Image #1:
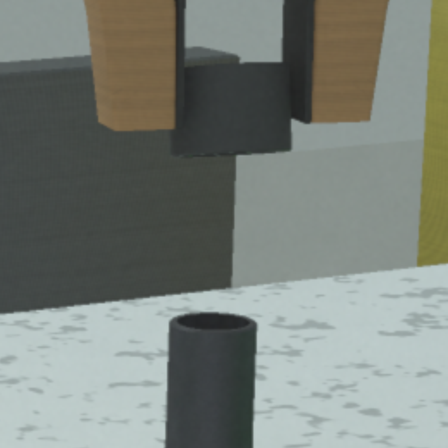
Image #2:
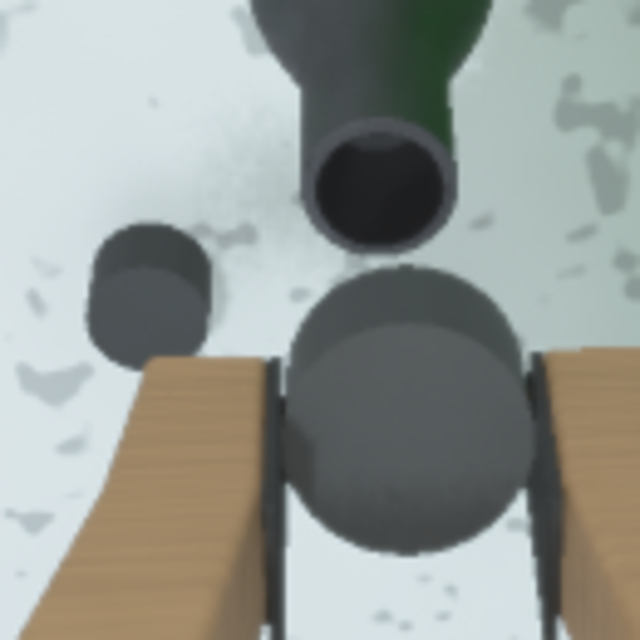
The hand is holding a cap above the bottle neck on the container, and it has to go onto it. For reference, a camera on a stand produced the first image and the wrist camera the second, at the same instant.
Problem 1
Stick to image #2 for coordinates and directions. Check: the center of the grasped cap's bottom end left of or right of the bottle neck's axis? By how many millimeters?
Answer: right, 1.3 mm

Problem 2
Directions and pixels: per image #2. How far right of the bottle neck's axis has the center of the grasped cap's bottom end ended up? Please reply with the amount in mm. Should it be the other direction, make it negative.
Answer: 1.3

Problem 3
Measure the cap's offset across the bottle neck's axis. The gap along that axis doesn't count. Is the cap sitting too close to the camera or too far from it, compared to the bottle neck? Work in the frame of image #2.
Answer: Too far

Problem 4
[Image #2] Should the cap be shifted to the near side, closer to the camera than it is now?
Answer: Yes

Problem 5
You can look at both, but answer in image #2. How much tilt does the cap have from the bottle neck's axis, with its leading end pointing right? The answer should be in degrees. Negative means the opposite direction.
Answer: 0.2

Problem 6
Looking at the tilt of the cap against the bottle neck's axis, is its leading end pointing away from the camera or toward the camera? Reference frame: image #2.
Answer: away
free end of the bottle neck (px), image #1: [212, 321]
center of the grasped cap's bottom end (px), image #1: [230, 154]
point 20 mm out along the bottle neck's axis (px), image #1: [217, 189]
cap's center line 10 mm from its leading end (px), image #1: [228, 85]
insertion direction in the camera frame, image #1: [0.03, 0.96, 0.26]
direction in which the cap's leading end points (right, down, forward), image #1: [0.05, 1.00, 0.06]
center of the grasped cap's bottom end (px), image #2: [404, 376]
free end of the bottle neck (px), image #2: [379, 190]
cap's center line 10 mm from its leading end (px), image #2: [407, 428]
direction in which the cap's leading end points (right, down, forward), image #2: [0.01, -0.45, 0.89]
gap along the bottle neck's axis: 25.4 mm
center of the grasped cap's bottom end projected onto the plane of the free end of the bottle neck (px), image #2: [396, 205]
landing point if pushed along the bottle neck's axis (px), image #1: [224, 323]

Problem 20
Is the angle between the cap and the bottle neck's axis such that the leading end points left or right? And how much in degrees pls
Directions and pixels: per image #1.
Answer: right, 3.8°

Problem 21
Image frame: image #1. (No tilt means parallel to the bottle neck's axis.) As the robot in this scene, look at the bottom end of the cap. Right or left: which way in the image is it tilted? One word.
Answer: right

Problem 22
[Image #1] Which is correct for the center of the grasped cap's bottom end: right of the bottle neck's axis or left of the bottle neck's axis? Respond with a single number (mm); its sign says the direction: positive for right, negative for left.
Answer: 1.7
